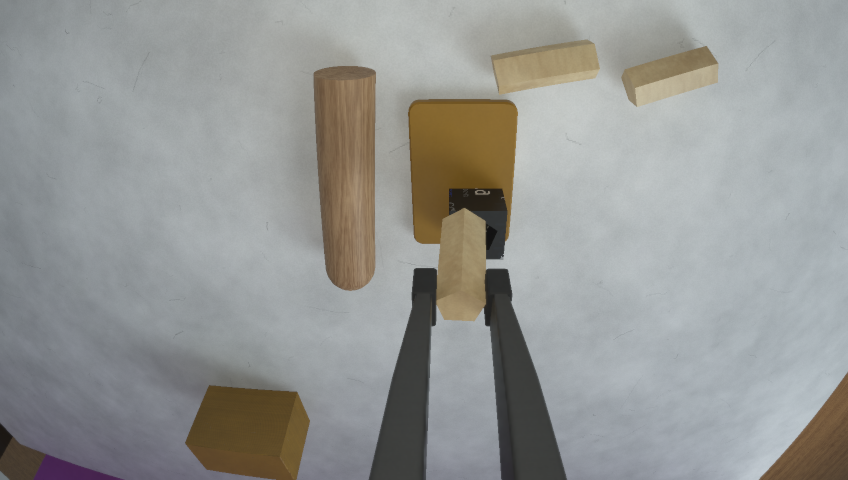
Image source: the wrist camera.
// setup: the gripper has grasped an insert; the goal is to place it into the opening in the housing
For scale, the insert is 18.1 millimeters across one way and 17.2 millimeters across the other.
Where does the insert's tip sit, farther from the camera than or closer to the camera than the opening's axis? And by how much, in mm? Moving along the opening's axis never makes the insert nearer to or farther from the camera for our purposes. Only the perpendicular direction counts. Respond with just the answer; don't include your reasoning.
16 mm closer
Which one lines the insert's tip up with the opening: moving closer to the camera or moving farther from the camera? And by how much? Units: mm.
16 mm farther
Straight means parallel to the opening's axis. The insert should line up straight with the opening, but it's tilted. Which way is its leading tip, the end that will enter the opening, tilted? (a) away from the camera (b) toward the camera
b
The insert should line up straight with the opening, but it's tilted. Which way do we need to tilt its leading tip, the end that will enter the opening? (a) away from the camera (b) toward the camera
a
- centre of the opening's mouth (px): (477,236)
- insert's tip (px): (463,225)
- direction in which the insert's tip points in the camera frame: [0.09, -0.68, 0.73]
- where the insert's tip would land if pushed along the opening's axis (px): (462,208)
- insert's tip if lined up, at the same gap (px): (479,253)
